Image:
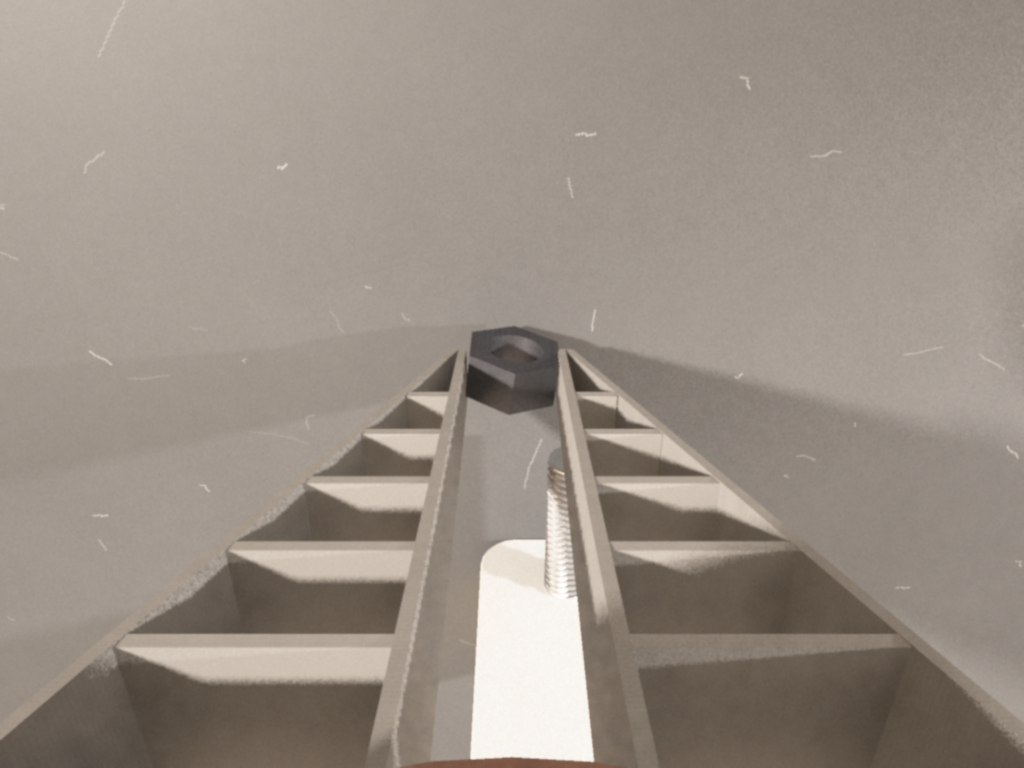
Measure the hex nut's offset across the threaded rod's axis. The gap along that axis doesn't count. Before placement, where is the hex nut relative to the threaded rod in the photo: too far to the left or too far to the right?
It's too far to the left.
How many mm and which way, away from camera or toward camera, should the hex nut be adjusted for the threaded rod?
2 mm toward the camera.
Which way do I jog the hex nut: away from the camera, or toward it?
toward
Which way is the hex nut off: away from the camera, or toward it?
away
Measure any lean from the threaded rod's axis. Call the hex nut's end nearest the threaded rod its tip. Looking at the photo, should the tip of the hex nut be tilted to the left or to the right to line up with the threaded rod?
To the right.
